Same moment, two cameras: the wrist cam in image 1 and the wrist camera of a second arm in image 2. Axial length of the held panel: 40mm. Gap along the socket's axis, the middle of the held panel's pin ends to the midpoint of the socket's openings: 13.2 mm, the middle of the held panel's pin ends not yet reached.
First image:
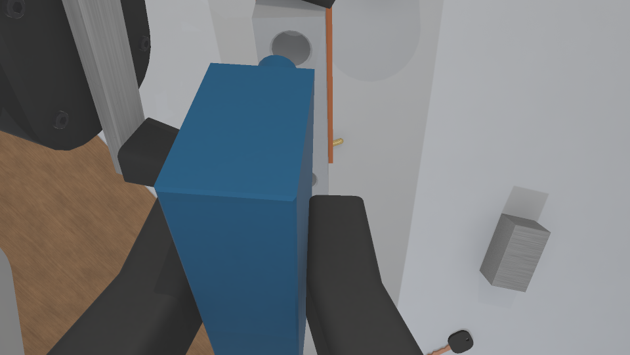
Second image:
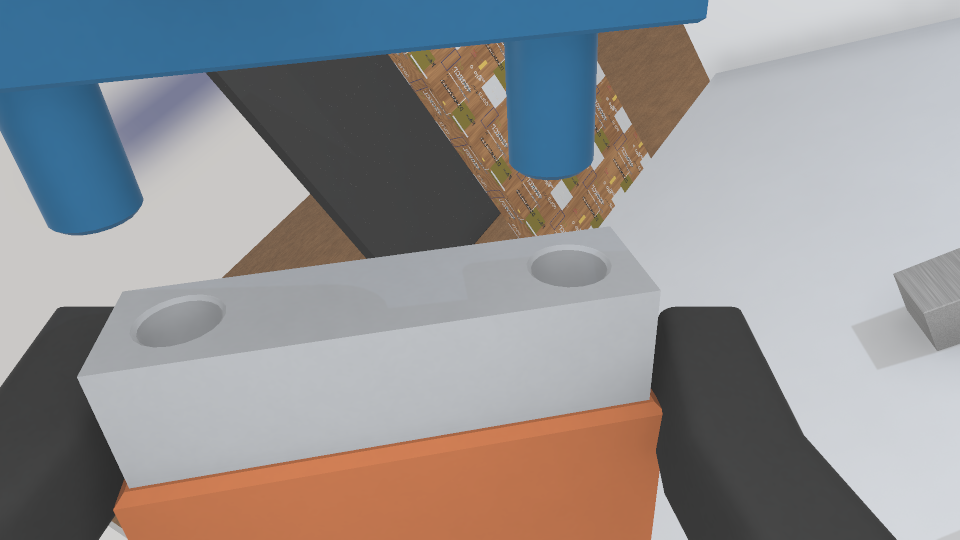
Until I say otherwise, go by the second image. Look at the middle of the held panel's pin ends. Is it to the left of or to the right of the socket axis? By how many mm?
Left, 3.2 mm

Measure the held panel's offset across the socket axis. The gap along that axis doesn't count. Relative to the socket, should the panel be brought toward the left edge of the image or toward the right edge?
It should be brought toward the right edge.

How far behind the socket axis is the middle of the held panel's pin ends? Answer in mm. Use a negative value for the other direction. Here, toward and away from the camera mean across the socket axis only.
-2.4

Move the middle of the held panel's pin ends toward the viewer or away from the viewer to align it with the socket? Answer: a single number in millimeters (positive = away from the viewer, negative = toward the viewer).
2.4

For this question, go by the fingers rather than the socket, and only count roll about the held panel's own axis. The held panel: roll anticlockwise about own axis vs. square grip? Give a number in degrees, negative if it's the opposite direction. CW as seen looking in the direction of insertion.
0

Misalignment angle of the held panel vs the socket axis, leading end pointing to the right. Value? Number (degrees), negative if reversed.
1

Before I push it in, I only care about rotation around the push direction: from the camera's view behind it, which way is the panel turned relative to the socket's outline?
Clockwise

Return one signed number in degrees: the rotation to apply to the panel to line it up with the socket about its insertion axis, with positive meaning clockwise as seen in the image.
-3

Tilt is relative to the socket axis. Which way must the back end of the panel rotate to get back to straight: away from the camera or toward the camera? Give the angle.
Away from the camera, 3°
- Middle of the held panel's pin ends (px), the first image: (281, 152)
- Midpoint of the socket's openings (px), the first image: (297, 124)
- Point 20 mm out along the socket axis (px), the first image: (292, 184)
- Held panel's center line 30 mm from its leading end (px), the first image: (259, 268)
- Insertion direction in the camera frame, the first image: [0.02, -0.73, 0.68]
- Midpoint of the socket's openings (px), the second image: (381, 290)
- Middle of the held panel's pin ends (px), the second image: (330, 189)
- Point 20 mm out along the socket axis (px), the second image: (352, 104)
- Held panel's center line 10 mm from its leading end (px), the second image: (307, 81)
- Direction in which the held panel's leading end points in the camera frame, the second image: [0.06, 0.83, 0.56]
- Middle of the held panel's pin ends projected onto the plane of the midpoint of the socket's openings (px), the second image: (352, 308)
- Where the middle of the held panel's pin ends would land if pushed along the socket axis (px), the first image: (285, 114)
